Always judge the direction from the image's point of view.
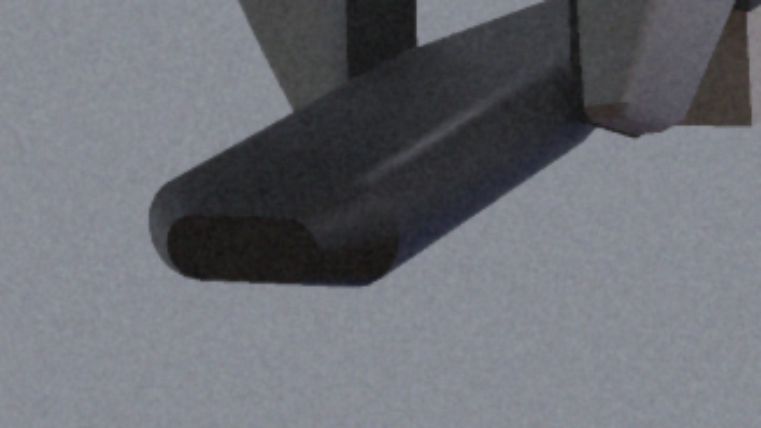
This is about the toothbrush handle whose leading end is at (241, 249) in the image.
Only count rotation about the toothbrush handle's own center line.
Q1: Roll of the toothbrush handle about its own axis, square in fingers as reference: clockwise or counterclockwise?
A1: clockwise
